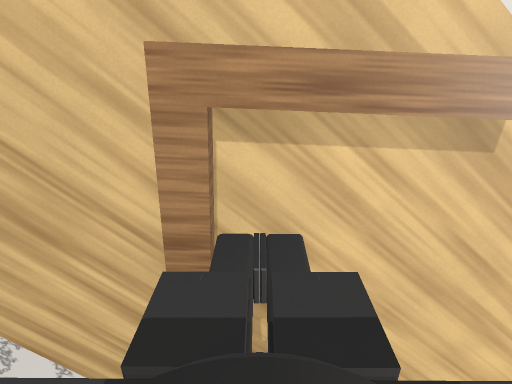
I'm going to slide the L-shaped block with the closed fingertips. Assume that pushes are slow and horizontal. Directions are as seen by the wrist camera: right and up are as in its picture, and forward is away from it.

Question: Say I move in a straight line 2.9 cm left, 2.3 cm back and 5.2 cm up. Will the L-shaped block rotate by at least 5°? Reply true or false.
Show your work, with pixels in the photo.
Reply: The push goes from (259, 248) to (165, 92).
In the photo, it goes mostly up.
The center of mass is at (262, 159).
The push's line passes left of the center of mass.
Pushing up, left of the center of mass, turns it clockwise.
Answer: true

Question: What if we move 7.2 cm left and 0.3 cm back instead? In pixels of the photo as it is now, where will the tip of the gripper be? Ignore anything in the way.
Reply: (67, 249)

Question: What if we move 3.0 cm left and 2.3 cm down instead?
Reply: (181, 307)
